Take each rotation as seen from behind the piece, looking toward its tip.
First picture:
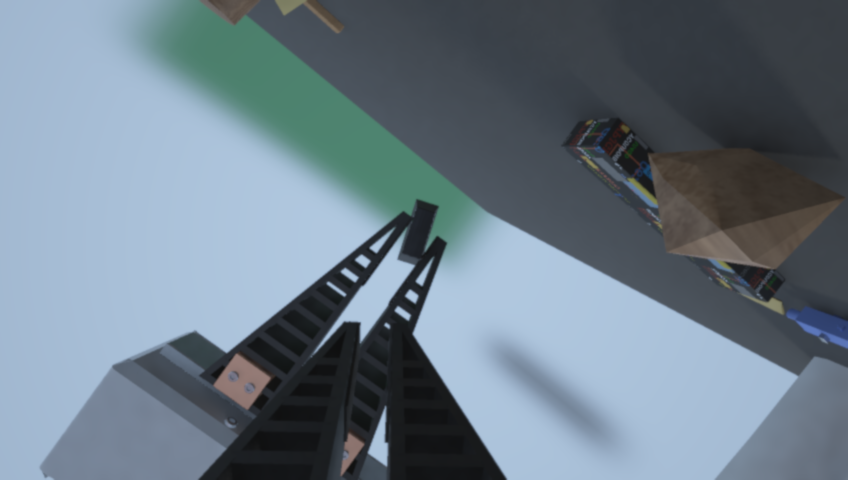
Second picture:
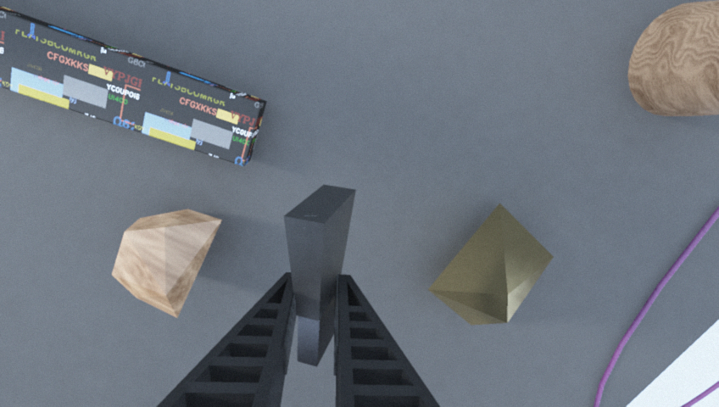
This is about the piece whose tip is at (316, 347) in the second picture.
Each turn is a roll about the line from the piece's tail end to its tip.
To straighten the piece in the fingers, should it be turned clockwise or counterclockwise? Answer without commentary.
counterclockwise
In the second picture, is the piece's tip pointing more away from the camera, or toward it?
away
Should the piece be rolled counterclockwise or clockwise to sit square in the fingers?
counterclockwise
